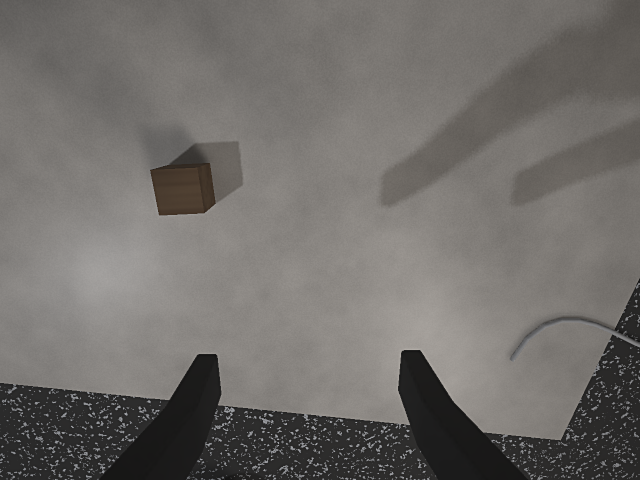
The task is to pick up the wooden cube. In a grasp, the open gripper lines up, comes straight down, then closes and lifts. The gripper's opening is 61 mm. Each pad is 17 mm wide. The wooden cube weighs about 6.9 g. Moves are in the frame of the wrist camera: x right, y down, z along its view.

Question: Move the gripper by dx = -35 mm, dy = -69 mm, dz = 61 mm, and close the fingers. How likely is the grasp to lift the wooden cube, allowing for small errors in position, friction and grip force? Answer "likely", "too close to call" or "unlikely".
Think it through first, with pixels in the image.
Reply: Open fingertips: (185, 194) and (304, 194)
Their height above the table: 16 mm
Way in: a finger hits the wooden cube at (164, 181).
Answer: unlikely

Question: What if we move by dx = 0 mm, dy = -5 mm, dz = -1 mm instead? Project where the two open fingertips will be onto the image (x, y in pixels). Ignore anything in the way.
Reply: (219, 361) and (399, 357)

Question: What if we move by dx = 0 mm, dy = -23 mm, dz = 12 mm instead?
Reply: (228, 299) and (392, 297)
